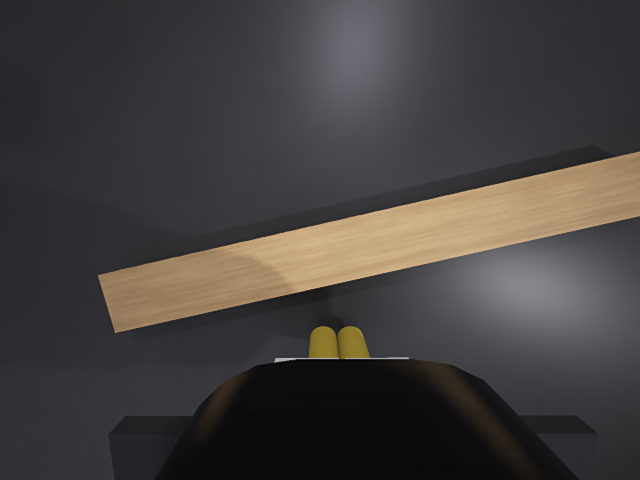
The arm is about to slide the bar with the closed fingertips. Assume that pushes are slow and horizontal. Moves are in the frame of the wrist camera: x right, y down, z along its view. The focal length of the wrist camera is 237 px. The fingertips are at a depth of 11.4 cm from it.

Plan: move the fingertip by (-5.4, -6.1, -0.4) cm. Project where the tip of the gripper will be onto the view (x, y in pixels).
(220, 210)

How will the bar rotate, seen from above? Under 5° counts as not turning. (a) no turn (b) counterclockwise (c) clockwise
c

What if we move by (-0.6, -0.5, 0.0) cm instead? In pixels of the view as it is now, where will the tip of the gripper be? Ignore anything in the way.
(323, 326)
